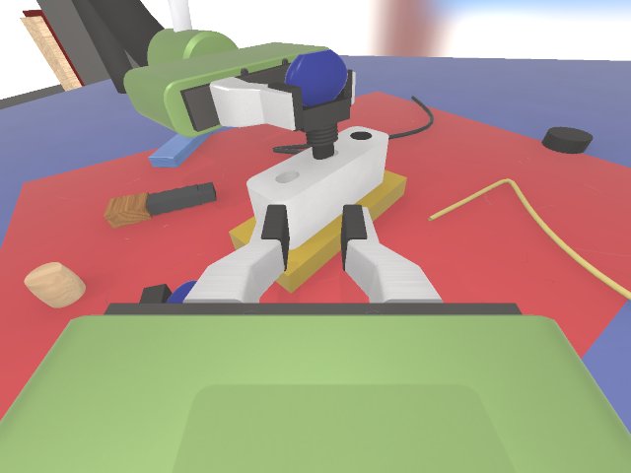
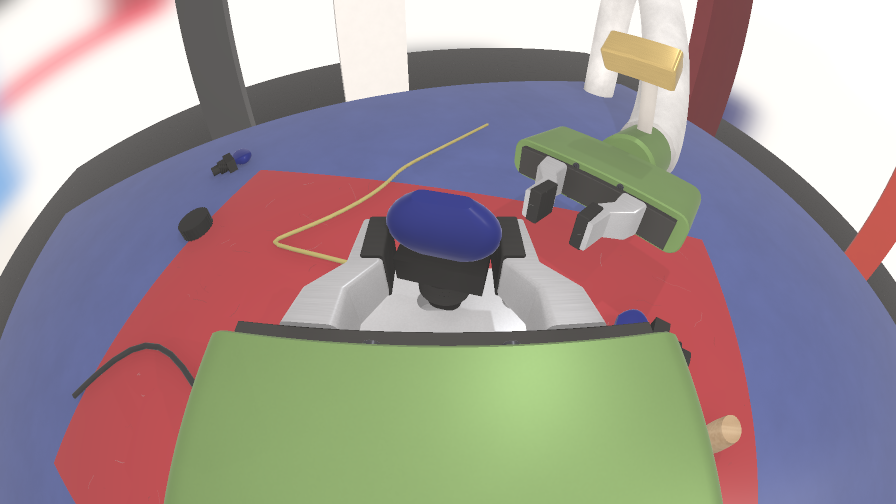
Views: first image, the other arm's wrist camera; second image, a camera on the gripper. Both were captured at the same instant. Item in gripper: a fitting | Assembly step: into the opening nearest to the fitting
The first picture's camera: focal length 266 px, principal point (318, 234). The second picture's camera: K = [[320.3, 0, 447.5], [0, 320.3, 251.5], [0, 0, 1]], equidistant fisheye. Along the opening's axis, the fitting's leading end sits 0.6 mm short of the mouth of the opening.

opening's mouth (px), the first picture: (328, 153)
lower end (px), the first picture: (323, 155)
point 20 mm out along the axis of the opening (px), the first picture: (327, 124)
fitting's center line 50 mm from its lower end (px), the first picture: (316, 69)
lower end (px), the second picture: (444, 299)
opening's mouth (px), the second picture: (434, 300)
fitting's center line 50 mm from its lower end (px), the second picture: (442, 218)
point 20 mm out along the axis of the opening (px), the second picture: (433, 271)
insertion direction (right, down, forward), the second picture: [0.00, 0.70, 0.71]
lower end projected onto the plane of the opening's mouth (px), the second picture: (444, 300)
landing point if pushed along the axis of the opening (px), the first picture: (323, 156)
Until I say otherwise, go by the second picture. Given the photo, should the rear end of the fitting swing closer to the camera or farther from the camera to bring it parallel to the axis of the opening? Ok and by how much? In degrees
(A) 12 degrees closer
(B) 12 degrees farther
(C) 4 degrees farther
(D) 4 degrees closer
C
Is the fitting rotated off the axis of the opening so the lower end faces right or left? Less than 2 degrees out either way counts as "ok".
ok
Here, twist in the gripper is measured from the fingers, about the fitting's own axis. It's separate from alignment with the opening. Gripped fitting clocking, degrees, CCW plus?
-15°
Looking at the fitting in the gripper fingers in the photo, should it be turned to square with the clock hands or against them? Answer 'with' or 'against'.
against
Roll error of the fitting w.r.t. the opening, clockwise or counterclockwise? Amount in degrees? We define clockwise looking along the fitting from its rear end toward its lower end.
clockwise, 15 degrees
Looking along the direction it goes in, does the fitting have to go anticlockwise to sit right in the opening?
Yes
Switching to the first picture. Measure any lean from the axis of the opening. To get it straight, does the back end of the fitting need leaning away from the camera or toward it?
Toward the camera
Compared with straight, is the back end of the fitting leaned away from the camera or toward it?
Away from the camera
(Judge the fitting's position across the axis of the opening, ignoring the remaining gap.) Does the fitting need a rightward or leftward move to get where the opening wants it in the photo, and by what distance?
Rightward, 3 mm
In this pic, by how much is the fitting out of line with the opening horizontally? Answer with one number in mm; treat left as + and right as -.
+3 mm
